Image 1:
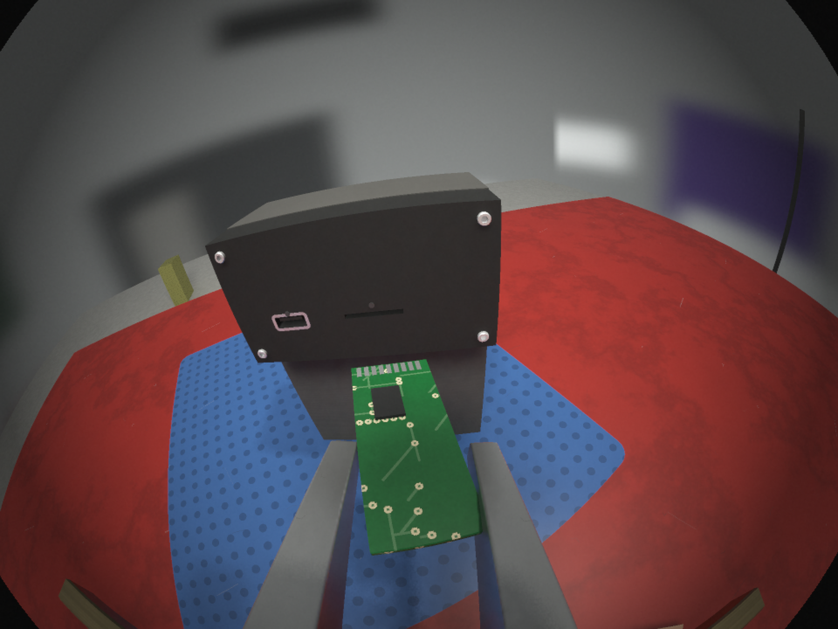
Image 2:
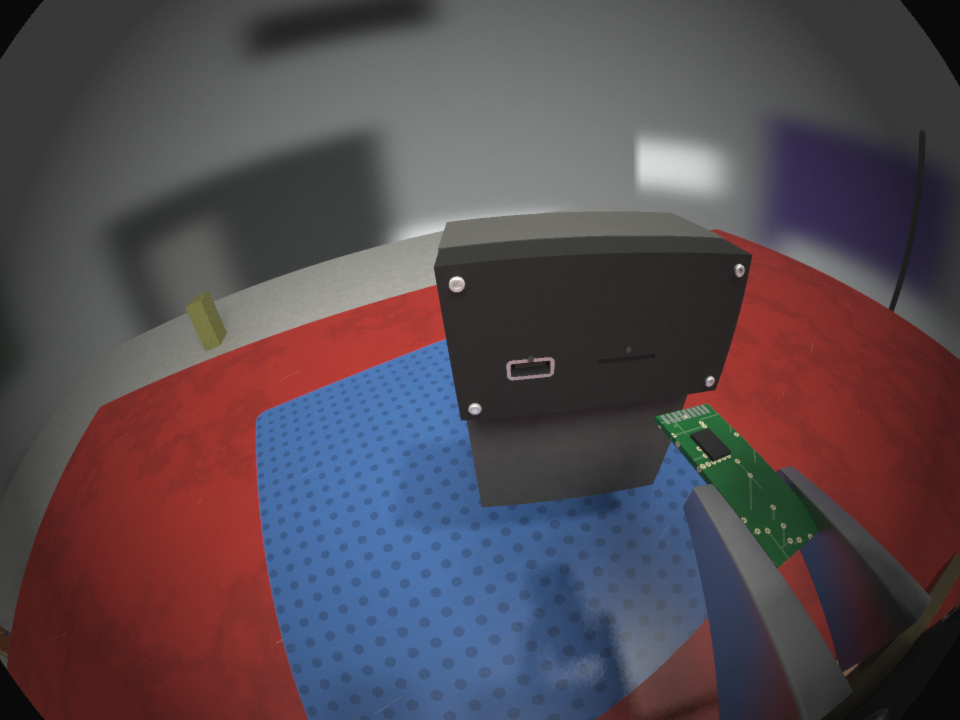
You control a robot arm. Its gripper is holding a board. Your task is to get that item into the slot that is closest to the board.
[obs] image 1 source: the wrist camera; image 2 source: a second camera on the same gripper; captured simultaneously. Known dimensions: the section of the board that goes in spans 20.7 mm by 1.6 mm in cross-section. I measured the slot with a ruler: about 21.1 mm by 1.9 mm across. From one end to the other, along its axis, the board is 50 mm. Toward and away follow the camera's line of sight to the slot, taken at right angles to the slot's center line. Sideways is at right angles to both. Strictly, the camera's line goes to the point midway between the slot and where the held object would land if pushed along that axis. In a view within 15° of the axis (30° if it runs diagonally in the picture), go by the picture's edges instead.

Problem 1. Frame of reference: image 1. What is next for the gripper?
Tilt the board's rear end 10° left and 6° away from the camera, pivoting on its tip. Roll it 7° counterclockwise, as seen from its rear end. Move the board 6.8 mm left and 2.3 mm away from the camera. Then push it straight in.
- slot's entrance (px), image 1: (373, 314)
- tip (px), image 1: (389, 365)
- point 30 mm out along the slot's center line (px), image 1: (362, 376)
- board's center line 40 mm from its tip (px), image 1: (420, 498)
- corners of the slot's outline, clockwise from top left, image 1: (344, 314), (403, 308), (403, 313), (345, 318)
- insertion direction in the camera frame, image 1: [0.00, -0.56, 0.83]
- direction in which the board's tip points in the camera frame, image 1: [-0.19, -0.49, 0.85]
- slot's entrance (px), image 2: (626, 359)
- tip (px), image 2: (681, 411)
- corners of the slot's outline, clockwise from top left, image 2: (597, 360), (655, 354), (654, 358), (596, 364)
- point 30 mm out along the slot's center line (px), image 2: (663, 423)
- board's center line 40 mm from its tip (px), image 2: (776, 517)
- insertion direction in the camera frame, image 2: [0.00, -0.56, 0.83]
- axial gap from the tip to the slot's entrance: 27.0 mm
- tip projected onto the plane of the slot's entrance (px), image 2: (646, 356)
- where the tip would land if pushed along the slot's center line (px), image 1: (393, 311)

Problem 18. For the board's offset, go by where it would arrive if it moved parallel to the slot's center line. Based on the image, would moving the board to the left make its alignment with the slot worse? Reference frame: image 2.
No

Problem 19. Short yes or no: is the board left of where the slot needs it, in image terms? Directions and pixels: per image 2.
No
